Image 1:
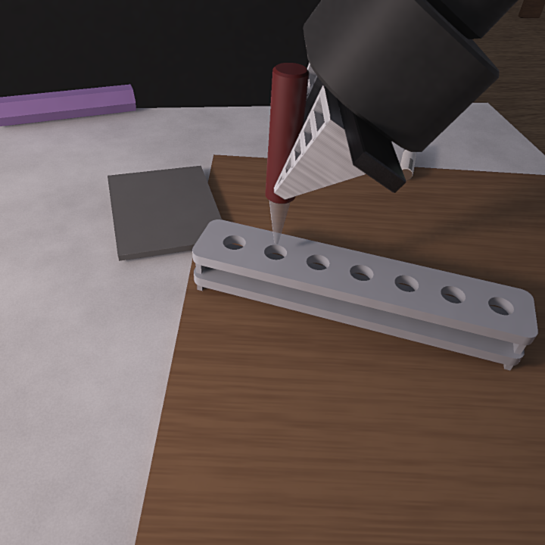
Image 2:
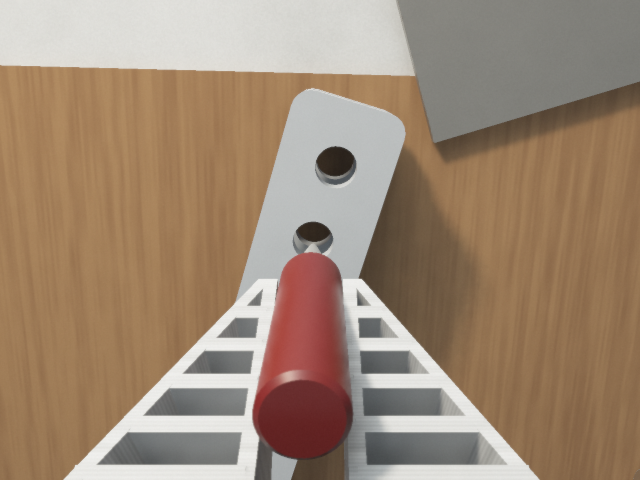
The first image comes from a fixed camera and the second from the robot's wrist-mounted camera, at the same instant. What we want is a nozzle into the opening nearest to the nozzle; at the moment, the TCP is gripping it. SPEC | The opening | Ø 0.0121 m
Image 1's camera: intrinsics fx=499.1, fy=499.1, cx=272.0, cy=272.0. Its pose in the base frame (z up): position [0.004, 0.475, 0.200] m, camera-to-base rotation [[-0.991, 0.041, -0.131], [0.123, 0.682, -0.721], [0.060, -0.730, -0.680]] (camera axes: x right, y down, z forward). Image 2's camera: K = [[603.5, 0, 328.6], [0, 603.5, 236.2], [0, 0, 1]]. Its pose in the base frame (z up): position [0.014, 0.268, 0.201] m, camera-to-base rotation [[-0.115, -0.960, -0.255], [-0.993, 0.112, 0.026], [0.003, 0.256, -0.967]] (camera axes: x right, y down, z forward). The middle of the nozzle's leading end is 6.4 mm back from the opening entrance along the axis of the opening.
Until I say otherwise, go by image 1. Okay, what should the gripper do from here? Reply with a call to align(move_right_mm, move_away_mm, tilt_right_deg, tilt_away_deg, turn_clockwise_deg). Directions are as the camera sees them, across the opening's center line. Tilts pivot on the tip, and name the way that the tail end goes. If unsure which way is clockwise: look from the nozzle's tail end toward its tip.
align(0.0, -0.1, 0, 0, 0)
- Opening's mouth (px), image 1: (275, 252)
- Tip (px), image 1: (276, 242)
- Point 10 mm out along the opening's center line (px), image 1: (276, 237)
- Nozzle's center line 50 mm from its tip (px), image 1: (283, 156)
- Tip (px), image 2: (313, 247)
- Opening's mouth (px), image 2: (313, 241)
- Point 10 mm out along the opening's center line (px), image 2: (312, 250)
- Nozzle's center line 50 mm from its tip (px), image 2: (308, 314)
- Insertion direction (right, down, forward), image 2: [0.00, -0.26, 0.97]
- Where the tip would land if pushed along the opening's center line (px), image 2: (313, 241)
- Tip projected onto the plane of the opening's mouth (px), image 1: (275, 252)
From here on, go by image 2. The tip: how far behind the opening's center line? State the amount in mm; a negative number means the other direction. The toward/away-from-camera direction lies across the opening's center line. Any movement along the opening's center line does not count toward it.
0.0
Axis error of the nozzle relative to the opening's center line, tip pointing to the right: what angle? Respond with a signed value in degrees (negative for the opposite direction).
0
